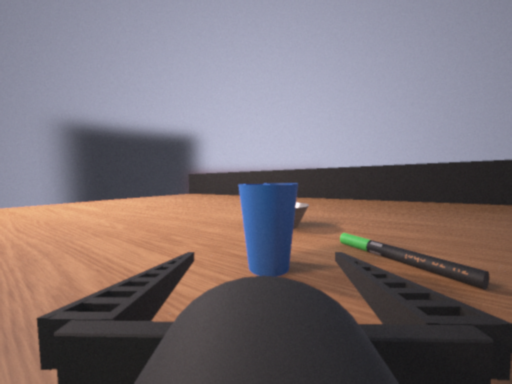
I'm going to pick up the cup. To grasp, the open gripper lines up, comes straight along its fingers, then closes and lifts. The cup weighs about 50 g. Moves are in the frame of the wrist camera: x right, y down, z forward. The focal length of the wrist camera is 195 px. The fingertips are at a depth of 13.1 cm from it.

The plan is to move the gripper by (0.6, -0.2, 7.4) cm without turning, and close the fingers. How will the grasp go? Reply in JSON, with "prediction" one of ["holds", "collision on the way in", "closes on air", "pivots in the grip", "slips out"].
{"prediction": "holds"}

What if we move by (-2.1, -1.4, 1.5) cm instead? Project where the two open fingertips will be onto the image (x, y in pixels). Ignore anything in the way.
(173, 230) and (298, 230)

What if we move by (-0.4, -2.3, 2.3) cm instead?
(198, 218) and (317, 217)

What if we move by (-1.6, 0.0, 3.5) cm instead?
(188, 242) and (299, 242)

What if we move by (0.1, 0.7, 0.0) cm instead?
(195, 266) and (335, 267)

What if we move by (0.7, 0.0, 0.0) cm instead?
(204, 256) and (345, 256)

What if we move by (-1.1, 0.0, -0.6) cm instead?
(174, 259) and (321, 259)

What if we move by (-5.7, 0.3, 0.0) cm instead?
(110, 261) and (248, 261)

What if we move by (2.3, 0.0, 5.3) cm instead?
(235, 237) and (336, 237)
